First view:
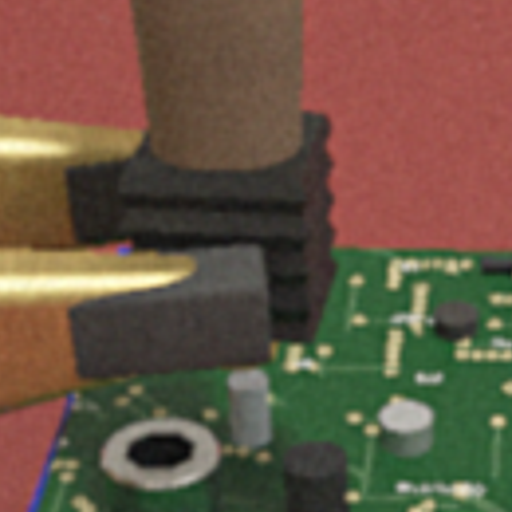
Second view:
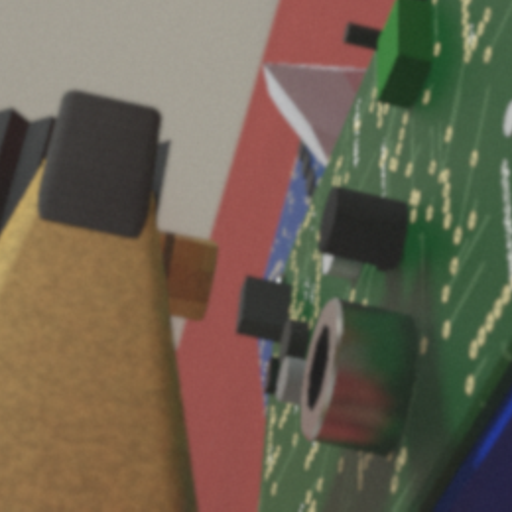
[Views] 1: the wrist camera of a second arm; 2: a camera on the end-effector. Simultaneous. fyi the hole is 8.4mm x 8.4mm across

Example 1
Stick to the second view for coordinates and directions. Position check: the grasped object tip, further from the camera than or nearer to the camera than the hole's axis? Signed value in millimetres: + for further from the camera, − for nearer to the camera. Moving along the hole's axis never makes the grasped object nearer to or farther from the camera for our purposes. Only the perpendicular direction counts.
8.6
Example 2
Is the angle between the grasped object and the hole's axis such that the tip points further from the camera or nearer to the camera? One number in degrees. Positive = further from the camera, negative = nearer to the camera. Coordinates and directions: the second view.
-2
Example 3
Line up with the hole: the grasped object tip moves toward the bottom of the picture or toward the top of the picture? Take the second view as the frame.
Down
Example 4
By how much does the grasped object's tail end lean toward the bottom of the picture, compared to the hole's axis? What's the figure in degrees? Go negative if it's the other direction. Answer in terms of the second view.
1
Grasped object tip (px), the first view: (241, 354)
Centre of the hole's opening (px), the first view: (160, 450)
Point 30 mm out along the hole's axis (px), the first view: (138, 230)
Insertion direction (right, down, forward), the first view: [0.01, 0.79, 0.61]
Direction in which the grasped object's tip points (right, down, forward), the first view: [0.01, 0.82, 0.58]
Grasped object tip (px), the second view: (210, 281)
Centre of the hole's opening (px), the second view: (318, 367)
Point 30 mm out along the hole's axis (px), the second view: (31, 304)
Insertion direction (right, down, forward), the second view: [0.96, 0.24, 0.11]
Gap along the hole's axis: 11.9 mm
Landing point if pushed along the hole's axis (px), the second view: (314, 304)
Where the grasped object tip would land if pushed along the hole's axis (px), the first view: (247, 437)
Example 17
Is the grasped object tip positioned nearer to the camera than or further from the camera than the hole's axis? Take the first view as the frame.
Further
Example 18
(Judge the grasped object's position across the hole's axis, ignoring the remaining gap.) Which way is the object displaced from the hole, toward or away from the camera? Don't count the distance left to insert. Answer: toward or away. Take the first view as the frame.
away
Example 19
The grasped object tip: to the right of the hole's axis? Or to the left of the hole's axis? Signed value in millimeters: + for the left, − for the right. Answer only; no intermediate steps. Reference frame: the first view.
-10.5
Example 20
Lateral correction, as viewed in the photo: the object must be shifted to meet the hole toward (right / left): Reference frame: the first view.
Left
